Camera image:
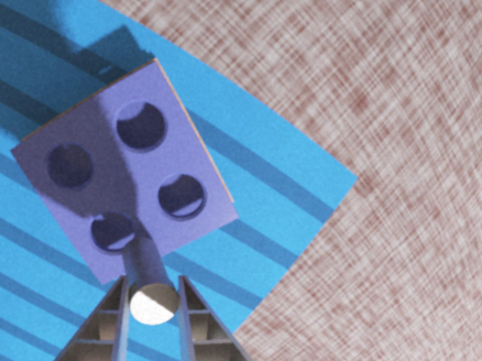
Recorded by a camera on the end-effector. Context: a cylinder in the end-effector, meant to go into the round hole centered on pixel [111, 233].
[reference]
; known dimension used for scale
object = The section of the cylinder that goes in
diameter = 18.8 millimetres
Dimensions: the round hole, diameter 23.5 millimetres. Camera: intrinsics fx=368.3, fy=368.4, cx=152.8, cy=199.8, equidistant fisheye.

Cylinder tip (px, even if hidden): [139, 251]
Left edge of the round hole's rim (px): [89, 230]
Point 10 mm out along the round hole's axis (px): [109, 242]
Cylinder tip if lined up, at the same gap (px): [111, 236]
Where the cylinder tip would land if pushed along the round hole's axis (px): [139, 248]
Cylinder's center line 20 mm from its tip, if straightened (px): [138, 271]
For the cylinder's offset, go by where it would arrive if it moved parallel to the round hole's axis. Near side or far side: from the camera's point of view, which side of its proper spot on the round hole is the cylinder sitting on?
Far side
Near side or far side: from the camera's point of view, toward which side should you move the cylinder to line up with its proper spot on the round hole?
Near side
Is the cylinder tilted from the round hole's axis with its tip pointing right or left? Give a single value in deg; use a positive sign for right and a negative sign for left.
-10
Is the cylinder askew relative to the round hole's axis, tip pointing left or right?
Left
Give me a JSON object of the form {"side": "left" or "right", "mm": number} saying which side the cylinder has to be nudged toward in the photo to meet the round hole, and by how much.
{"side": "left", "mm": 15.6}
